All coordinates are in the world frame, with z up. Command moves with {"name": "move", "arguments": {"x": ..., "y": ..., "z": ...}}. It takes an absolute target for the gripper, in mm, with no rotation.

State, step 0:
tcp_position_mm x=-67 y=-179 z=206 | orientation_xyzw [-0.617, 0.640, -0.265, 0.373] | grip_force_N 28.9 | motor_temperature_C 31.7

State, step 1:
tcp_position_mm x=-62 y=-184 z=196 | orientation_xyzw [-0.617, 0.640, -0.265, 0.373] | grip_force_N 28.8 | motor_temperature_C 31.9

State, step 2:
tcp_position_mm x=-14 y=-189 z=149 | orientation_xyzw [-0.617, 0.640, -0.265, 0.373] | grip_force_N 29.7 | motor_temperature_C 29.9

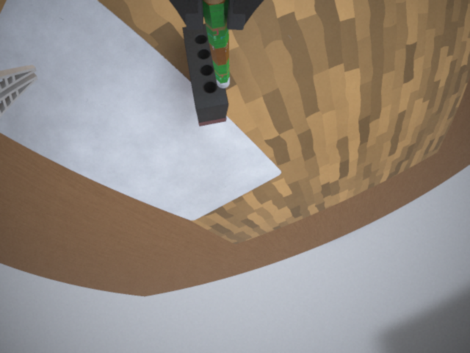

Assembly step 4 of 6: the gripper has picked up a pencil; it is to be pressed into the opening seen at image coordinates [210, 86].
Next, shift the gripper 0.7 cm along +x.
{"name": "move", "arguments": {"x": -7, "y": -189, "z": 149}}
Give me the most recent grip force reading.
29.7 N
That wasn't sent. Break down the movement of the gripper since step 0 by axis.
x=53 y=-10 z=-57
